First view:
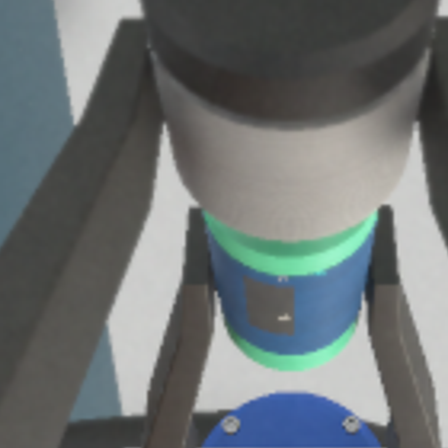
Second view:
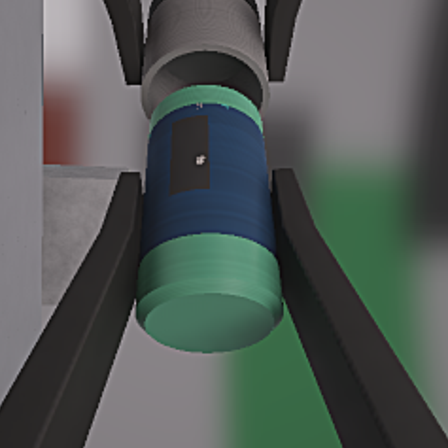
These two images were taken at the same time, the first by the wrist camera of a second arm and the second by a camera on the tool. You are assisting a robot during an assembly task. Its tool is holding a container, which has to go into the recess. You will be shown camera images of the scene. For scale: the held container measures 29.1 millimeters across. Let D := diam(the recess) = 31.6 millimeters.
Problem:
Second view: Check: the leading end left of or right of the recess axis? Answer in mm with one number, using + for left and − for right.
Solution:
0
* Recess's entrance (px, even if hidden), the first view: (290, 132)
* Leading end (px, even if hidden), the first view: (290, 167)
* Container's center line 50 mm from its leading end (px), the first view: (290, 291)
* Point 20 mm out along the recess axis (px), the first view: (290, 196)
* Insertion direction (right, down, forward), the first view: [0.00, -0.57, -0.82]
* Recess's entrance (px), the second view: (205, 99)
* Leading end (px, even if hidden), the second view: (205, 124)
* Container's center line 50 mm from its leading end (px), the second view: (209, 291)
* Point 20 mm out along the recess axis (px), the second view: (206, 151)
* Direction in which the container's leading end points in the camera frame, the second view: [-0.01, -0.77, 0.64]
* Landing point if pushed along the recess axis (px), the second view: (205, 99)
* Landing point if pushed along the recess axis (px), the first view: (290, 132)
